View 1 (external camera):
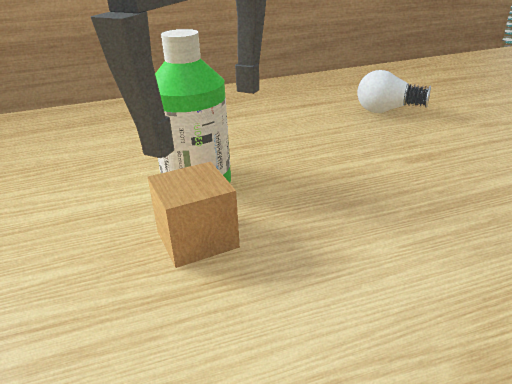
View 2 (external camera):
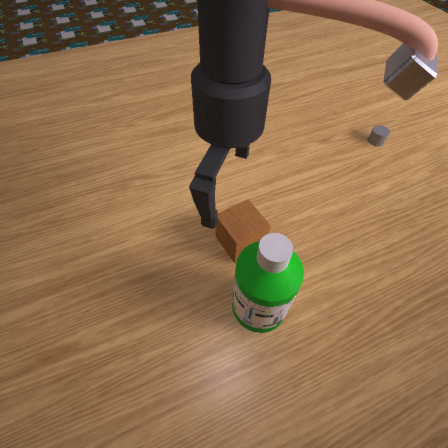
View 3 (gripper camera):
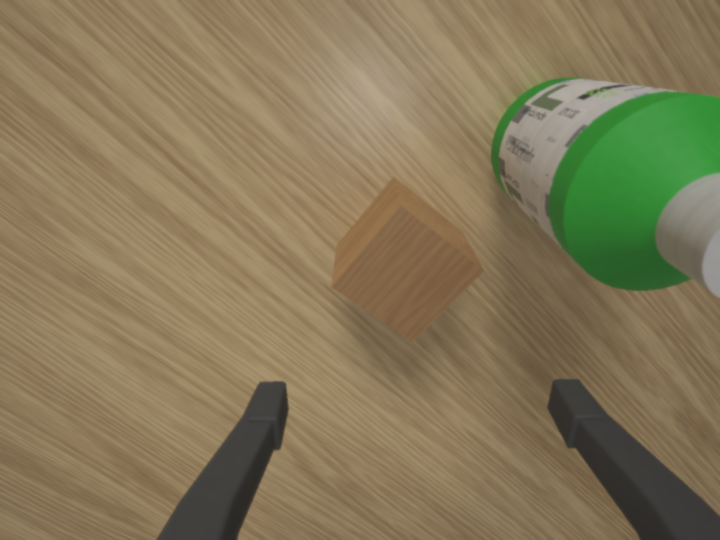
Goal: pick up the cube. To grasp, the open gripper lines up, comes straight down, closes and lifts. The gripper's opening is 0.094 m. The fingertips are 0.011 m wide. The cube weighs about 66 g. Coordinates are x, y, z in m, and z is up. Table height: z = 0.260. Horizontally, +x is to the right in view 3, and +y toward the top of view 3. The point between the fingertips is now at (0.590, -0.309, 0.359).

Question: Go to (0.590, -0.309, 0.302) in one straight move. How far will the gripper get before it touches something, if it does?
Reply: All the way
